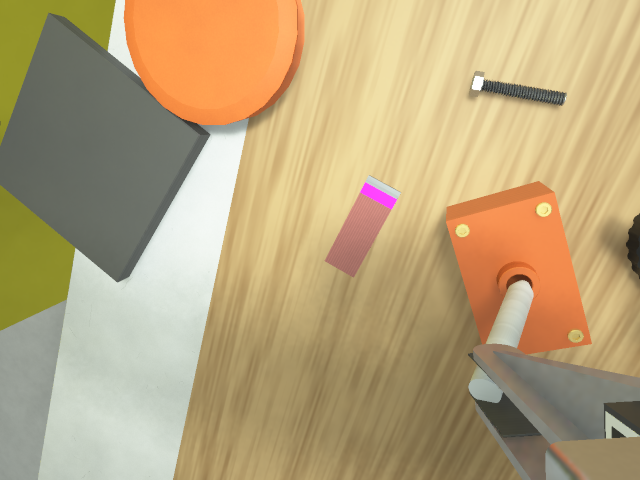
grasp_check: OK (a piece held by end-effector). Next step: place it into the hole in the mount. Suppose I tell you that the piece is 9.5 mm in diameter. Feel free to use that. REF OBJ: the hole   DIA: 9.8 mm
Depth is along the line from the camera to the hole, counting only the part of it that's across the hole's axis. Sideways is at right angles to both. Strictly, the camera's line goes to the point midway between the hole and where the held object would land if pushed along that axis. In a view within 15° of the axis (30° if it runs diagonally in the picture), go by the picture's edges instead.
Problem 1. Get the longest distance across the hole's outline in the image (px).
26 px

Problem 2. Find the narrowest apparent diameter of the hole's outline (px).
22 px

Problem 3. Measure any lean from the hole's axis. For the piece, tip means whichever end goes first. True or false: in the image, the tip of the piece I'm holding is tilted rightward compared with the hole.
True

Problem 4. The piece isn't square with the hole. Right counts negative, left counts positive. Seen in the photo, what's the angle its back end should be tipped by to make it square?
-20.7°

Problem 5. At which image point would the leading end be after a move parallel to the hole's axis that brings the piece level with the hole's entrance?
[522, 283]

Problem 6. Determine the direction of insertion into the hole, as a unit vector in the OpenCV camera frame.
[0.26, -0.26, 0.93]

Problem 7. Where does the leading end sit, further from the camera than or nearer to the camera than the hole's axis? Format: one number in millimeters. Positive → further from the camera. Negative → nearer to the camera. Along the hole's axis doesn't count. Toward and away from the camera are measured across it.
-0.6

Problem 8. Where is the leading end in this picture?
[523, 285]

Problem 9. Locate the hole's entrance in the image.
[519, 285]

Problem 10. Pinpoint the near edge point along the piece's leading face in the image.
[520, 280]

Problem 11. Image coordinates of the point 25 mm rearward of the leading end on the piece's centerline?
[510, 321]

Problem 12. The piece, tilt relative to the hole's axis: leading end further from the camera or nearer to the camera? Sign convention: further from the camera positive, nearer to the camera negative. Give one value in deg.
-4.7

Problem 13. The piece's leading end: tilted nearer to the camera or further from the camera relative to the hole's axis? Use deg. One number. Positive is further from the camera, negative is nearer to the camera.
-4.7

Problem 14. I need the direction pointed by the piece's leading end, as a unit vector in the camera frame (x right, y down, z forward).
[0.52, -0.44, 0.73]

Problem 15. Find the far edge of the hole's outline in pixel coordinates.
[523, 296]

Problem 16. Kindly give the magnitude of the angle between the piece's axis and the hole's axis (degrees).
21.3 degrees
